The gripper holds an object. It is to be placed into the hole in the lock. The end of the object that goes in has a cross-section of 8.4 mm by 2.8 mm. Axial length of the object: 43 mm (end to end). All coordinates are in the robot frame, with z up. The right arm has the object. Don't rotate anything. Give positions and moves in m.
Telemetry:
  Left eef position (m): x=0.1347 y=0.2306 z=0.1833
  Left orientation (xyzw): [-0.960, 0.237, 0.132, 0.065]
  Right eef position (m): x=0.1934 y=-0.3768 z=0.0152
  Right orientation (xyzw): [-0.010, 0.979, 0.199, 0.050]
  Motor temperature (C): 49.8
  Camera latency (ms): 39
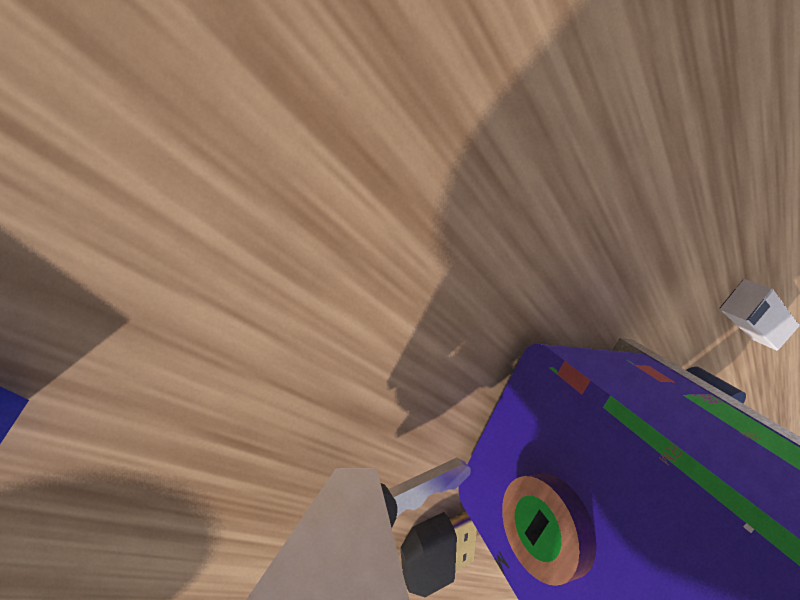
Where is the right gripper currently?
x=0.1934 y=-0.3768 z=0.0152
